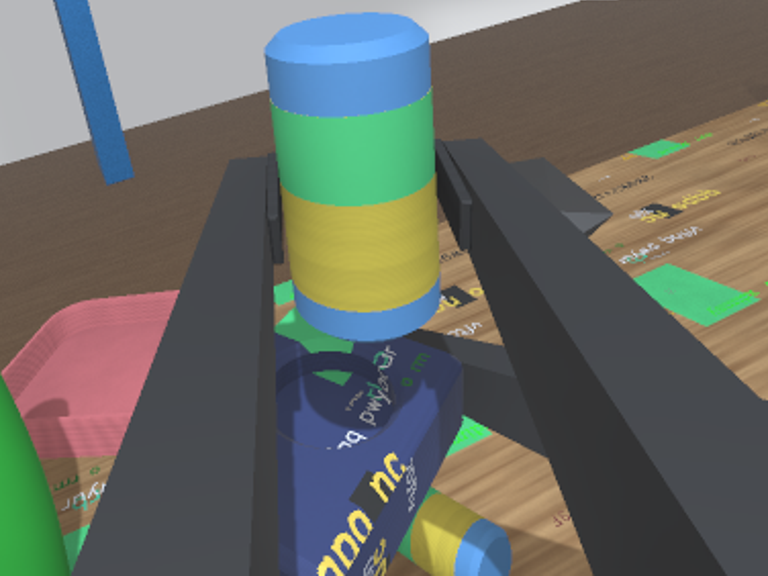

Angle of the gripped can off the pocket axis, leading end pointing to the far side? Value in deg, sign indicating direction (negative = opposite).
0
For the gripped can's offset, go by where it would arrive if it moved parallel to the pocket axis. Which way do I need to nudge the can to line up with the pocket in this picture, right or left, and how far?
Left, 8.2 mm
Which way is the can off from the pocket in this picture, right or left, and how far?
Right, 8.2 mm
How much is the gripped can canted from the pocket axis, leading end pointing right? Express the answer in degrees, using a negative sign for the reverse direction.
1
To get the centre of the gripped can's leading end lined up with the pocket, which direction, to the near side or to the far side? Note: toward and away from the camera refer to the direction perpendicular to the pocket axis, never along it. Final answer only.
far side
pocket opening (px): x=328, y=387
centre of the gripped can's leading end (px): x=366, y=302
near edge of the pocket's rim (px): x=330, y=439
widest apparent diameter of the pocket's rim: 130 px
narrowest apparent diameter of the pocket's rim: 96 px
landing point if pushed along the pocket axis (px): x=375, y=436
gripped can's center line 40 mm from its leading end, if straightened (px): x=352, y=76
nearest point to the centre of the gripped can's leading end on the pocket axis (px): x=317, y=263
